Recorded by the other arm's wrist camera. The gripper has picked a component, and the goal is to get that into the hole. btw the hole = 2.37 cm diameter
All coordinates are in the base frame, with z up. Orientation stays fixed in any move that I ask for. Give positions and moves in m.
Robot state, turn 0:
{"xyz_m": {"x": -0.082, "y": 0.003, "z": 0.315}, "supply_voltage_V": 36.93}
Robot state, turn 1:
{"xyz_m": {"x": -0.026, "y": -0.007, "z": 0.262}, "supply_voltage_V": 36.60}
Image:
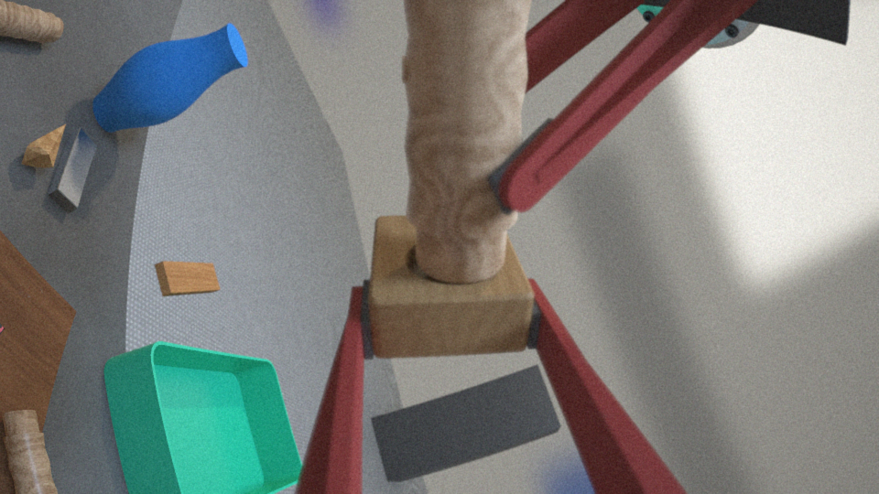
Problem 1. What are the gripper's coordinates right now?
{"x": -0.026, "y": -0.007, "z": 0.262}
